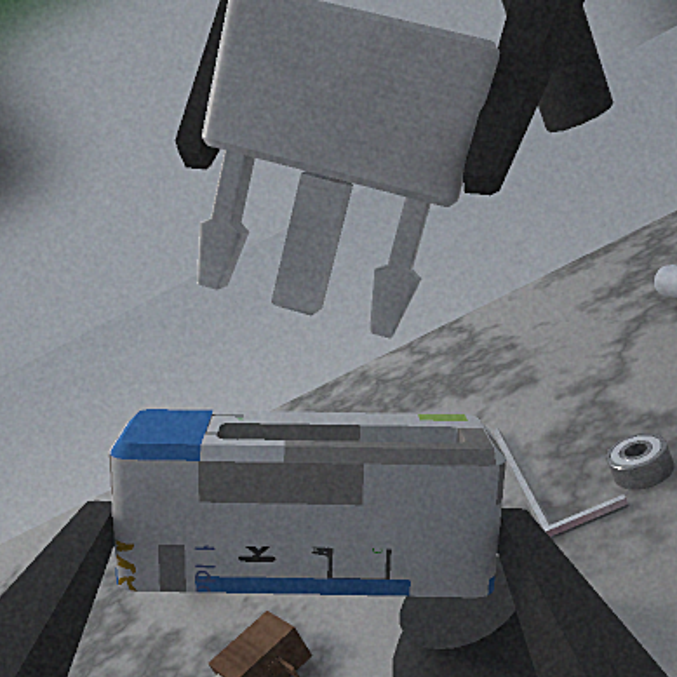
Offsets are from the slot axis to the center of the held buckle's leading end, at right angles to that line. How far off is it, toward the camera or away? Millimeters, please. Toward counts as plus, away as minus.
-13.9 mm

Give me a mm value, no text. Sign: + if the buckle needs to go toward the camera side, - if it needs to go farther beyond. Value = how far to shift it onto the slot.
13.9

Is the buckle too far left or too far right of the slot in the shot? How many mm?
Left, 6.9 mm

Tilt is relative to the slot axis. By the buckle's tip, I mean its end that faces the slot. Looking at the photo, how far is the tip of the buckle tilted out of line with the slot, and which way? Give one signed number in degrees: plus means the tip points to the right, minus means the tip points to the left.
-13°
